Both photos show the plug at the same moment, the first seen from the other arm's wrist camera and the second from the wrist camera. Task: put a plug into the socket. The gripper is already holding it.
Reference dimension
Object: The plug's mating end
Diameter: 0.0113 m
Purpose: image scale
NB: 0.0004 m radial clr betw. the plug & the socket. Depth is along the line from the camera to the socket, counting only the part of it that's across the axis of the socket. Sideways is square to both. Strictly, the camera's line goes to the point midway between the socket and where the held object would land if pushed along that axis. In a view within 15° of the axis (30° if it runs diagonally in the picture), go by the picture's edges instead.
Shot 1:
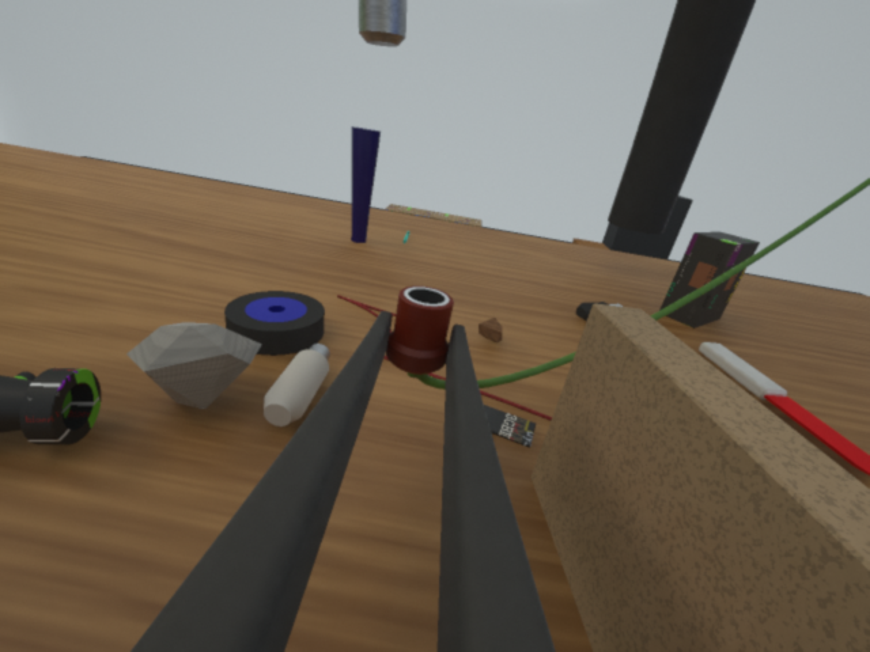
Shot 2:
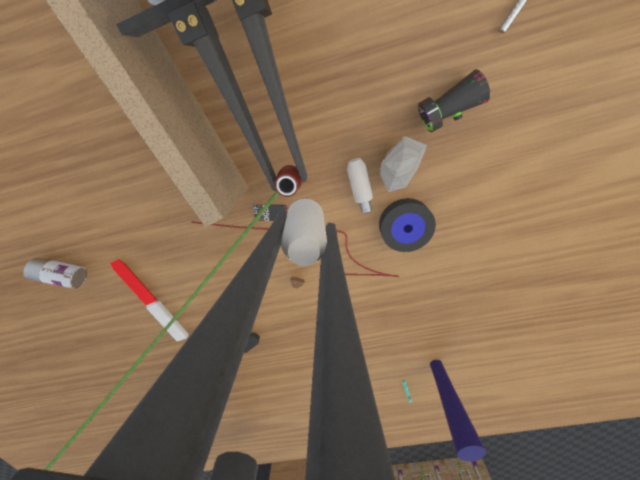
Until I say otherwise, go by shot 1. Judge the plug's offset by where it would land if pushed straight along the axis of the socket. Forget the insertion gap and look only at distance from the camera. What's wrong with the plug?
Too far from the camera.
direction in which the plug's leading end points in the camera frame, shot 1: [-0.08, 0.88, 0.48]
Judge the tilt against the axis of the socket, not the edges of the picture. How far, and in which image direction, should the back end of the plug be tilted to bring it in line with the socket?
5.3° to the right
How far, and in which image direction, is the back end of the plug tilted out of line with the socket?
5.3° to the left
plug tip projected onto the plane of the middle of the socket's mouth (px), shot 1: (360, 285)
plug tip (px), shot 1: (382, 44)
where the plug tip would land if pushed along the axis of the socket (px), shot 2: (313, 176)
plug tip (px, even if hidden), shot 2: (305, 207)
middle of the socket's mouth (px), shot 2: (286, 185)
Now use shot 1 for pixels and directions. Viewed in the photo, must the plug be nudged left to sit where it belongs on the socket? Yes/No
No
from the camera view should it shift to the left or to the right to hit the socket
to the right
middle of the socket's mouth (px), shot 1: (426, 296)
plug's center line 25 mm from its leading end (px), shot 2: (305, 224)
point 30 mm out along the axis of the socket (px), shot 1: (443, 199)
